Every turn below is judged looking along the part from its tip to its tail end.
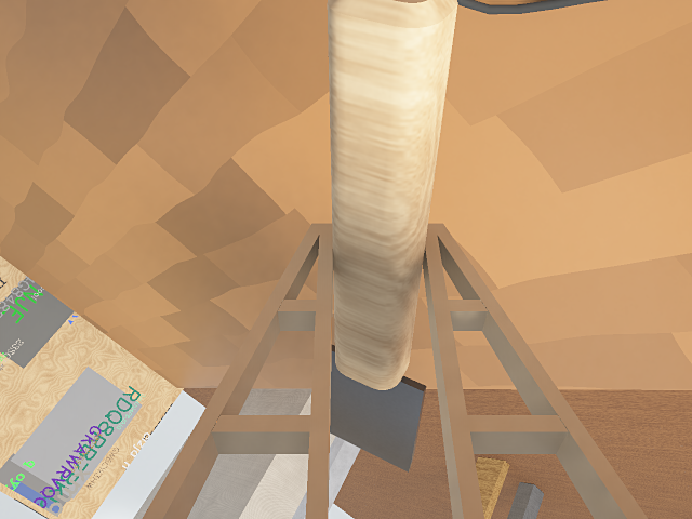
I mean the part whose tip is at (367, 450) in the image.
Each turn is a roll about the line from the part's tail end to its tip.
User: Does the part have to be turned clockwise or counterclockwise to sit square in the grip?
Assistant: Clockwise
